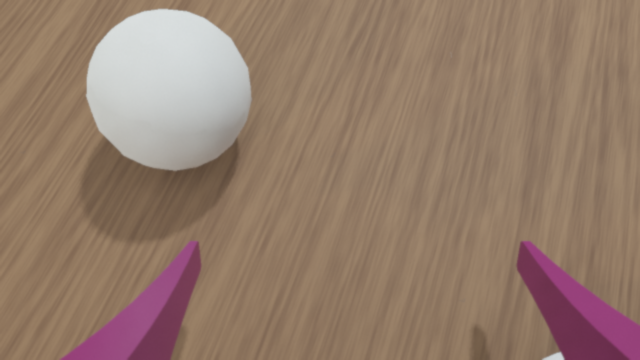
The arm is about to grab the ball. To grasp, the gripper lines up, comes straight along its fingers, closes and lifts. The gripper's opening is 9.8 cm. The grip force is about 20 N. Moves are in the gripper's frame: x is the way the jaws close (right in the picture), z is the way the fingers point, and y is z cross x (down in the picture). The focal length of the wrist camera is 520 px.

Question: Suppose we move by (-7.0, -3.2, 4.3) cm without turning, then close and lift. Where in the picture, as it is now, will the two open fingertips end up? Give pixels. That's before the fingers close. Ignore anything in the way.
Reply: (25, 112) and (296, 111)

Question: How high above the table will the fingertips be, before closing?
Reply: 2.6 cm

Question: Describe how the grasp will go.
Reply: It's held firmly, and lifts cleanly.

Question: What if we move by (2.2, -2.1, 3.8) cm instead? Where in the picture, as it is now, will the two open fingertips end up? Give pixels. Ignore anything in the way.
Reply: (277, 147) and (551, 146)

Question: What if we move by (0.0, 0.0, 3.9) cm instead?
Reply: (223, 198) and (482, 197)

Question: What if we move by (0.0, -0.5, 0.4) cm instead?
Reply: (201, 231) and (516, 231)

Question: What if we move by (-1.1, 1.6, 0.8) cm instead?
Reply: (178, 282) and (471, 282)

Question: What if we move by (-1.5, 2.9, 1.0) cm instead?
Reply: (172, 308) and (454, 309)
